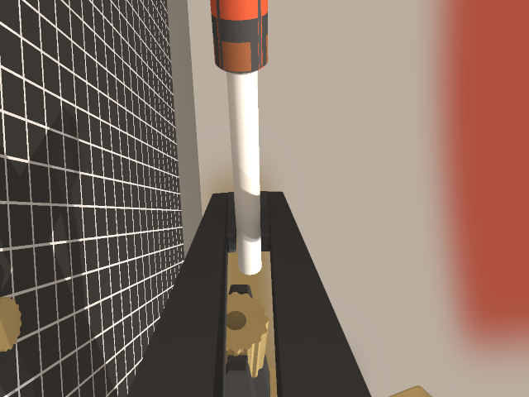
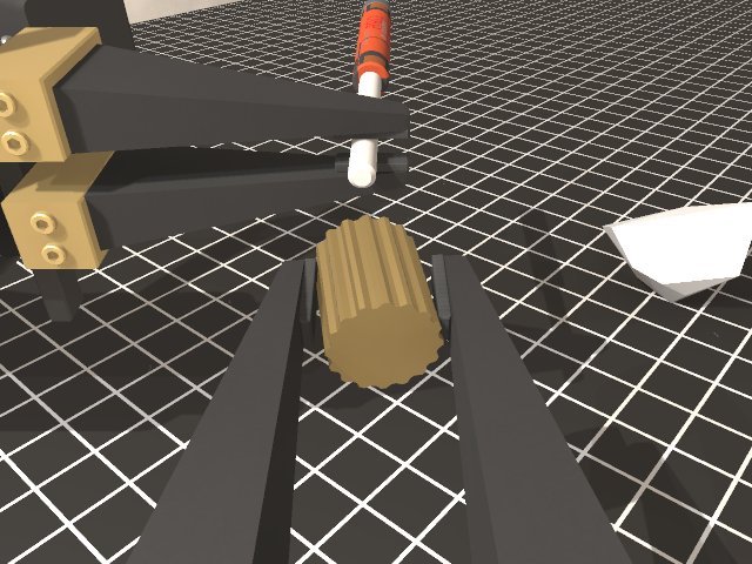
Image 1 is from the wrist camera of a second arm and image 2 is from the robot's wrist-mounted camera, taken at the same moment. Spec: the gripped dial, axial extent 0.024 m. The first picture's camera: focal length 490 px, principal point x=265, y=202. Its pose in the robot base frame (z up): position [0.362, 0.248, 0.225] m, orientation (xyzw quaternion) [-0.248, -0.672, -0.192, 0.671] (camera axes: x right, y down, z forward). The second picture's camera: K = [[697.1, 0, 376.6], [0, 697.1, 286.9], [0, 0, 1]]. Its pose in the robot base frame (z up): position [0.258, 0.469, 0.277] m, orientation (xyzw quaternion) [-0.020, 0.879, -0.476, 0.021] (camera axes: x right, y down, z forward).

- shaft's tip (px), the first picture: x=250, y=269
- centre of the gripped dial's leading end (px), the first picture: x=235, y=320
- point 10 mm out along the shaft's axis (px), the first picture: x=251, y=295
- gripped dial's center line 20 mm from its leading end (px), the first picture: x=234, y=351
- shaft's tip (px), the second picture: x=361, y=177
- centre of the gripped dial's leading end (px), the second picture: x=365, y=258
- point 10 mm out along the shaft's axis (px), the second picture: x=359, y=202
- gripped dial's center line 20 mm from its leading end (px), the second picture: x=381, y=332
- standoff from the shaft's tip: 22.3 mm
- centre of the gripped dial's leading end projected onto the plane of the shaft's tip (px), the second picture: x=369, y=198
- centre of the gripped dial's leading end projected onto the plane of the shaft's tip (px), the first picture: x=231, y=265

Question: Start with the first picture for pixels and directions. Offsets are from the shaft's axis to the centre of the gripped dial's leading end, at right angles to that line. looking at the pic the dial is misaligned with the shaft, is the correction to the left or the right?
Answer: to the right

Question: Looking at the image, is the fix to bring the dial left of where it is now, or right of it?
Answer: The fix is to bring it right.

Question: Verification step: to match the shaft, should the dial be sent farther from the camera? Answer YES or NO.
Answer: NO

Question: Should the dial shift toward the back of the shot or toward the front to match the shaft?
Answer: Toward the front

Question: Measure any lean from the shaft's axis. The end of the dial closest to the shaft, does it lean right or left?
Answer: It leans right.

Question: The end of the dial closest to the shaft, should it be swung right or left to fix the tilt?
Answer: It should be swung left.

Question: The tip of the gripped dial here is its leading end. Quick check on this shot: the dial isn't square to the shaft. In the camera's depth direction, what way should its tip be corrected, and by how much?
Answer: Away from the camera, 10.0°

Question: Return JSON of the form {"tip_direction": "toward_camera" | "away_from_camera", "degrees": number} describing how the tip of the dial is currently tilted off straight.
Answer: {"tip_direction": "toward_camera", "degrees": 10.0}
